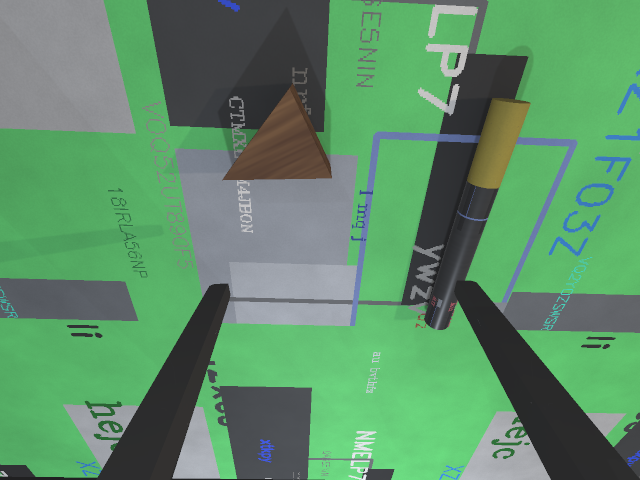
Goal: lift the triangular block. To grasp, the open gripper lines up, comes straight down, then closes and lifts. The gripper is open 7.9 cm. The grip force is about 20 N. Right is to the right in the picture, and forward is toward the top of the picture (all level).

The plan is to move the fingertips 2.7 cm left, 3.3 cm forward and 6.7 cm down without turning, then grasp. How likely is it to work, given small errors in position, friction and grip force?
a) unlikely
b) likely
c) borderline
c
